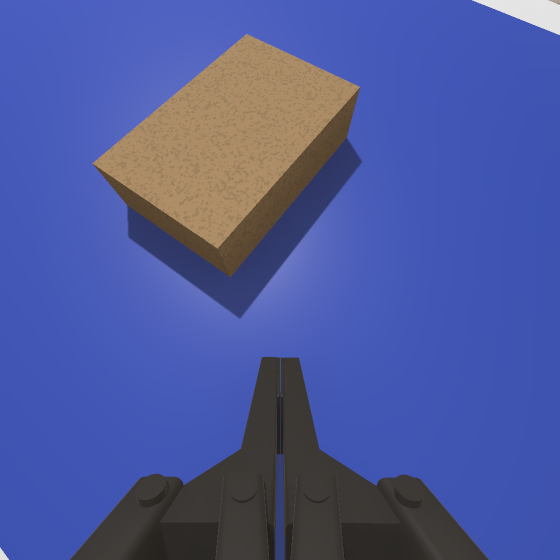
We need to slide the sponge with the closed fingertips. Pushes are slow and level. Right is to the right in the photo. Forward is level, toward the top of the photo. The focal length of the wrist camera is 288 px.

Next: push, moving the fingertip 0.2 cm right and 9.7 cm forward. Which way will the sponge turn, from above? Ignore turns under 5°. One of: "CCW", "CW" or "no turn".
CCW

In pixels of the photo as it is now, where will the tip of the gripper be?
(285, 152)
